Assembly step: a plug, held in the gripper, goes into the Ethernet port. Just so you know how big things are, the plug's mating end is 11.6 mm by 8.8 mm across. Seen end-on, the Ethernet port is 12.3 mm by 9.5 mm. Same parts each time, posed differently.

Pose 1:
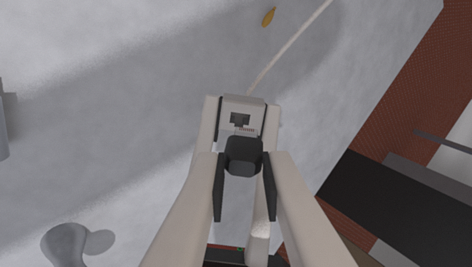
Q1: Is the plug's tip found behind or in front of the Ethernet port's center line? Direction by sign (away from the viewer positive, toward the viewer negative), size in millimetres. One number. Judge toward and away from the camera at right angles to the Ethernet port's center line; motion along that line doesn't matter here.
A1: -1.5

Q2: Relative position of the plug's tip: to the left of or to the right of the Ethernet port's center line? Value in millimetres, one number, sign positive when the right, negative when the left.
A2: 3.3
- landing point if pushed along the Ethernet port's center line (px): [245, 116]
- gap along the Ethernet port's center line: 28.1 mm

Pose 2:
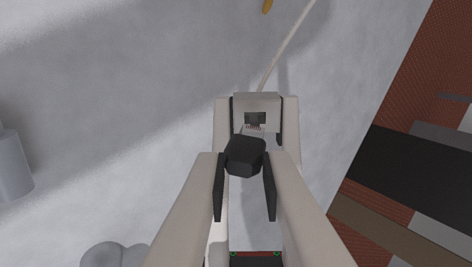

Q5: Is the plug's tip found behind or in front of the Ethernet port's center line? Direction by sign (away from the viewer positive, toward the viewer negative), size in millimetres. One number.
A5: 1.5

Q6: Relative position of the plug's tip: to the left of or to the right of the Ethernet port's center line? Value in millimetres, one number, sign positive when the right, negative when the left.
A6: -1.8
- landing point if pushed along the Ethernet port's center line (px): [252, 121]
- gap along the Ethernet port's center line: 14.7 mm

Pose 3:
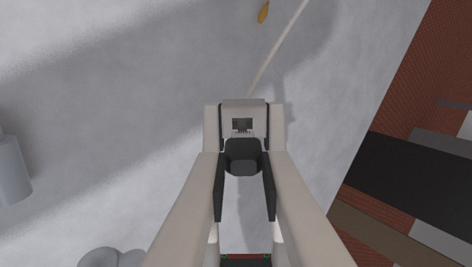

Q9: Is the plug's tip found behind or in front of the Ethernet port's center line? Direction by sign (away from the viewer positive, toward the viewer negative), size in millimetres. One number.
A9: 0.0

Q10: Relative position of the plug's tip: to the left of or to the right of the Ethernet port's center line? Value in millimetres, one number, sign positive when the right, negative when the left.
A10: 0.0
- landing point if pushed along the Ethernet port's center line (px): [242, 123]
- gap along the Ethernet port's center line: 19.7 mm

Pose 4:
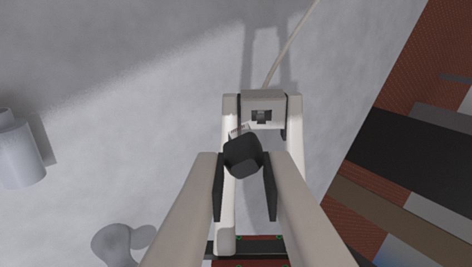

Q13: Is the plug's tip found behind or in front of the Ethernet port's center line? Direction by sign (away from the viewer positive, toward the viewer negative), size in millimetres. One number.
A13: -2.4

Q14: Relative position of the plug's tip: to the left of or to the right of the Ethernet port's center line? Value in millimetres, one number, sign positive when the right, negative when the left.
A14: -12.6
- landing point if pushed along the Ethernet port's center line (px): [240, 113]
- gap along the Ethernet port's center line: 23.4 mm

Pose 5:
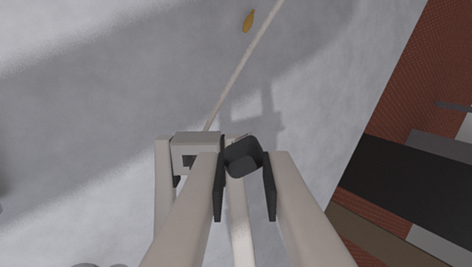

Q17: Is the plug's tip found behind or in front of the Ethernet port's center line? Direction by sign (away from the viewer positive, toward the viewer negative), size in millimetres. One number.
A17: -16.7

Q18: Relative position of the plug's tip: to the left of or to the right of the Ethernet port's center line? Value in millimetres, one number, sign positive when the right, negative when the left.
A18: 25.3
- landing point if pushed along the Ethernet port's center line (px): [244, 140]
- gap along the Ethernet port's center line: 0.5 mm

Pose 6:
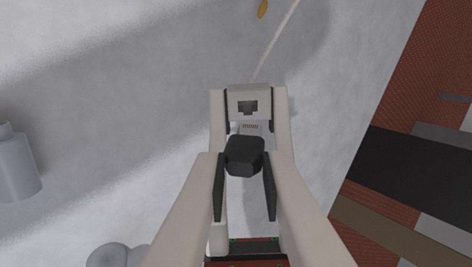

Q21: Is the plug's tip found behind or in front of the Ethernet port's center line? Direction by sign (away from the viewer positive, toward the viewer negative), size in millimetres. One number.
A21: 3.7

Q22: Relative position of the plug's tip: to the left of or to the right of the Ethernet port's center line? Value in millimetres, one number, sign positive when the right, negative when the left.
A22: 0.2
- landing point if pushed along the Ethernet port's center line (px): [248, 112]
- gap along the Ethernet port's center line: 30.0 mm

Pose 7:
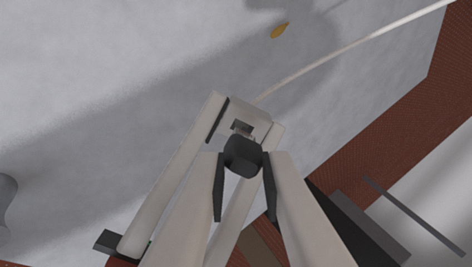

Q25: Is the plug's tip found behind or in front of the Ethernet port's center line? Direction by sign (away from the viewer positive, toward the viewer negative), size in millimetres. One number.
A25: 0.2

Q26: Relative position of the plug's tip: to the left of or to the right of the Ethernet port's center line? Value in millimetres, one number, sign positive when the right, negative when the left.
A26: 0.0
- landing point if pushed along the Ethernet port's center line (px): [242, 128]
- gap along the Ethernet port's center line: 12.2 mm

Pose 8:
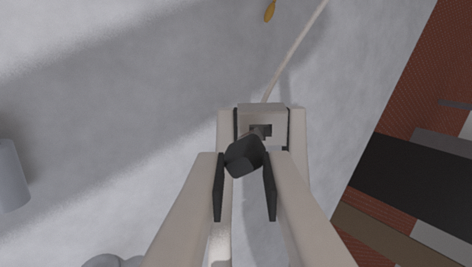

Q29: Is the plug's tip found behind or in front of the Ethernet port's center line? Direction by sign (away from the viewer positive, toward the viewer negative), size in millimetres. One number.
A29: 1.1

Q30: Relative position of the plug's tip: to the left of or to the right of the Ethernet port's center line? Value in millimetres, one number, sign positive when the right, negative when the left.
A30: -5.4
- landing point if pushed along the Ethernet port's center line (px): [250, 134]
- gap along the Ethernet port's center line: 4.0 mm
